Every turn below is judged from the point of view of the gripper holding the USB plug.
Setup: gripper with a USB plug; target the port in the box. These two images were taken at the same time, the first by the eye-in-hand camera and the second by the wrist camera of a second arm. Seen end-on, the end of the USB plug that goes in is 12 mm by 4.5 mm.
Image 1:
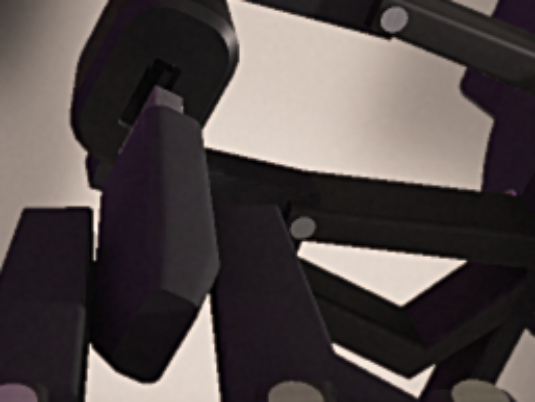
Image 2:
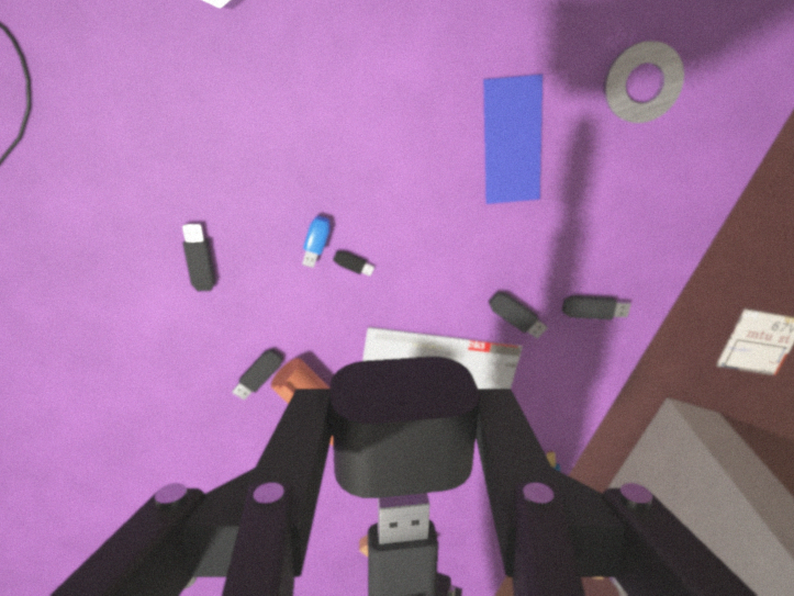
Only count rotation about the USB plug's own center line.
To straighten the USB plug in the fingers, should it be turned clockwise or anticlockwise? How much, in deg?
27 degrees anticlockwise
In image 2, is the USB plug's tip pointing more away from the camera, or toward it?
toward
